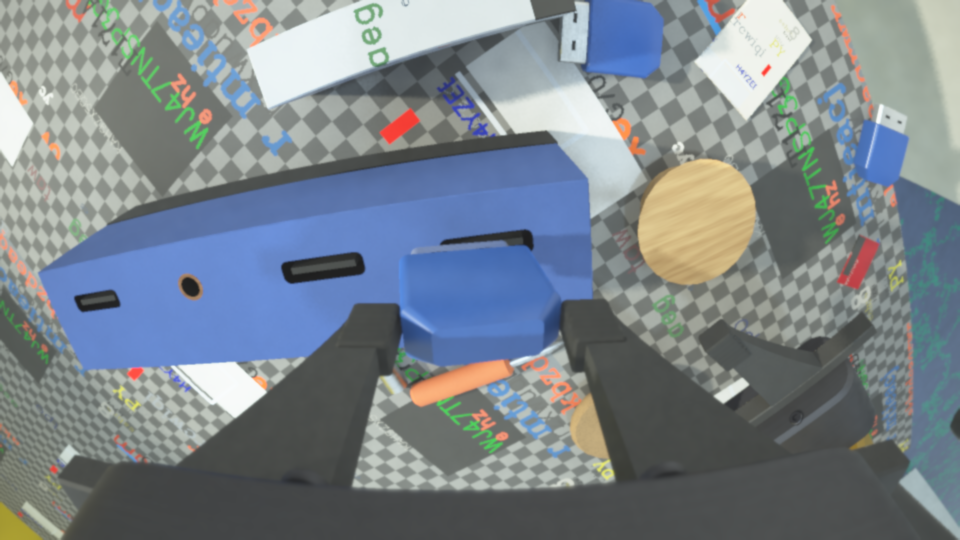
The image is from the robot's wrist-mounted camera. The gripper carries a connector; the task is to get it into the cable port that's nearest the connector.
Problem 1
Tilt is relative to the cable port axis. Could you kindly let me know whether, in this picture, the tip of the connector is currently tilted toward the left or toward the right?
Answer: The tip is tilted toward the left.
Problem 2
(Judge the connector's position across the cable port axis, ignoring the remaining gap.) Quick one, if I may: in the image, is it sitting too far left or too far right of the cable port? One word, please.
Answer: left
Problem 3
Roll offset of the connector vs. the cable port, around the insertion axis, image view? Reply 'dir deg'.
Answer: cw 6
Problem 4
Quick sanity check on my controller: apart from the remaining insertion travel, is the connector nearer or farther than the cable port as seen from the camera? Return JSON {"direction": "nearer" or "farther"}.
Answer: {"direction": "nearer"}
